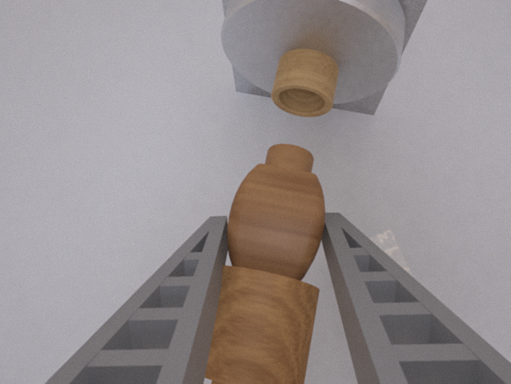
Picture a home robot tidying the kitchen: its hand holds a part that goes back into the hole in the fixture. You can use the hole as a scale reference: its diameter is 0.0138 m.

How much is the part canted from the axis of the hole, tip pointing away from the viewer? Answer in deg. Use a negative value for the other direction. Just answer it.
0
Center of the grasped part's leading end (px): (290, 153)
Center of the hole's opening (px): (301, 102)
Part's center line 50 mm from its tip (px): (253, 334)
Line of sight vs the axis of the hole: 60 degrees
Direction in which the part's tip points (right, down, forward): [0.21, -0.93, 0.30]
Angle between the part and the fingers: 54 degrees
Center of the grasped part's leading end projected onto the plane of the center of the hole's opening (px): (301, 102)
